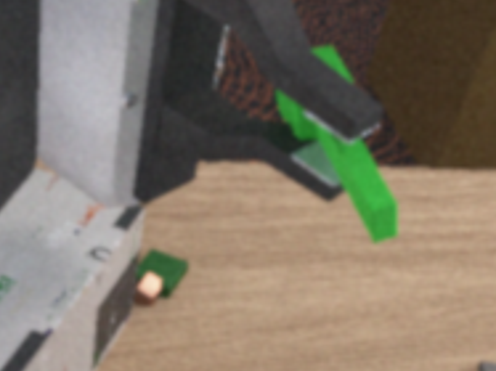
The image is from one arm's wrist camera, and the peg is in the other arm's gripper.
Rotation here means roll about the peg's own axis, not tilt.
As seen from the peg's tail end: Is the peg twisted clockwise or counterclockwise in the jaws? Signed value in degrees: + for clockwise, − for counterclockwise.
20.8

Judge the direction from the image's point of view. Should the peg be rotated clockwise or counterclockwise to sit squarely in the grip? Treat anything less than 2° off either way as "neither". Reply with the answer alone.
Clockwise

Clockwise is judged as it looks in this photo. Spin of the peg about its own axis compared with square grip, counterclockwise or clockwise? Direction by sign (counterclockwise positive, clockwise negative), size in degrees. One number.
20.8

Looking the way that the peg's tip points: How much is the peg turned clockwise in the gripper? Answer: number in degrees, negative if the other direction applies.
20.8
